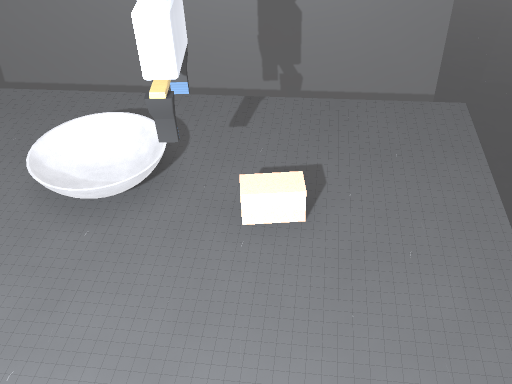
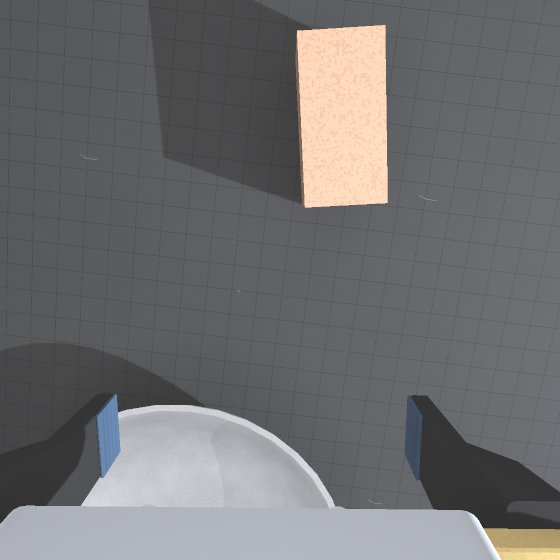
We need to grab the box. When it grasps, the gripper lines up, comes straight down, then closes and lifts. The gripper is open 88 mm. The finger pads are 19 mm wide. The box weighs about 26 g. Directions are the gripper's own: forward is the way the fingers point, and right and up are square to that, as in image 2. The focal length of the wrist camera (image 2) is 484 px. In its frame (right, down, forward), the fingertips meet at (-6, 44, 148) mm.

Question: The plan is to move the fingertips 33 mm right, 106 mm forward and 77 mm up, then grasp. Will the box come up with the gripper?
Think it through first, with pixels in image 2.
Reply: Open fingertips: (248, 175) and (428, 174)
Their height above the table: 5 mm
Way in: clear.
The fingers overlap it by 38 mm from their tips.
Width at the pads: 35 mm
Once gripped, the pads press on it head-on.
Weight: about 26 g
Center of mass: (338, 126), 21 mm horizontally from the middle of where it's gripped
The pads can hold that.
Answer: Yes

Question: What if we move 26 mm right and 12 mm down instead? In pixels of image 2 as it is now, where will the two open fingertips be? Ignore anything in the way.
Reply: (202, 459) and (487, 461)

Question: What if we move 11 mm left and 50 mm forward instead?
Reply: (134, 364) and (350, 365)
